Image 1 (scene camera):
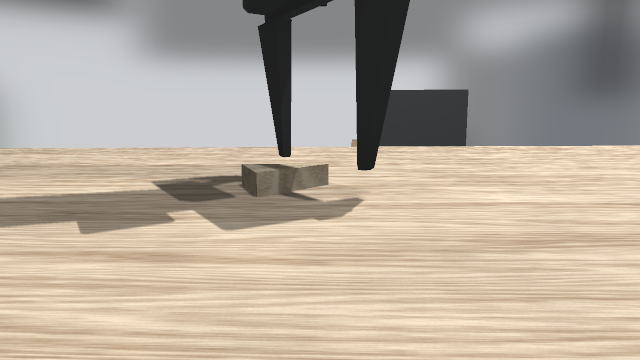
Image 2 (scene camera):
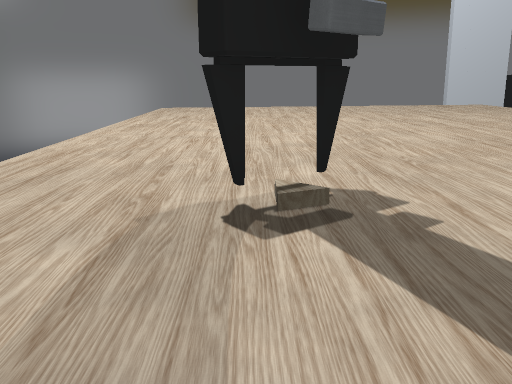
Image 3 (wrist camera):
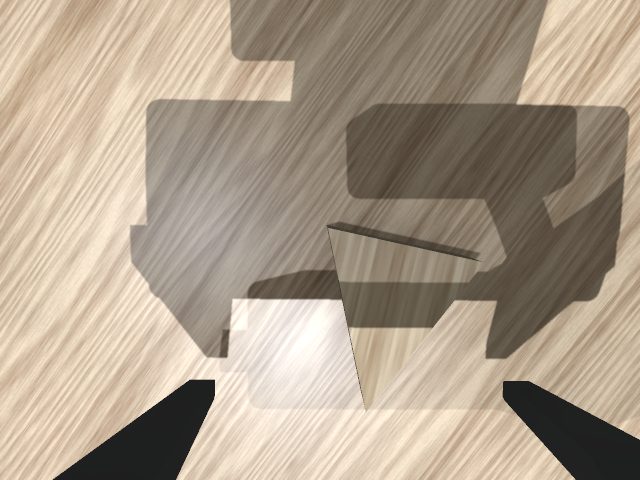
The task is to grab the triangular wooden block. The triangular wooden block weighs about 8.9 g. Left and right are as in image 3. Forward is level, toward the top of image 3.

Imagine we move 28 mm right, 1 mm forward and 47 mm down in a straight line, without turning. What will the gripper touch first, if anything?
The table
